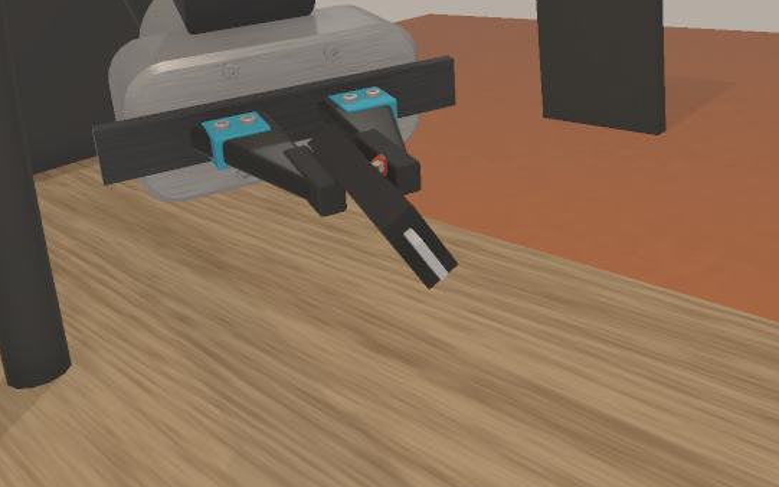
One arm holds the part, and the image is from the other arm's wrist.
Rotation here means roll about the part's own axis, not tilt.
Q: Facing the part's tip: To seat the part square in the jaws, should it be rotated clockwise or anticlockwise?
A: clockwise

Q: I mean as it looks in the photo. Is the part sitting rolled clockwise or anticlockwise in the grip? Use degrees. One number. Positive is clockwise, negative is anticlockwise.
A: -30
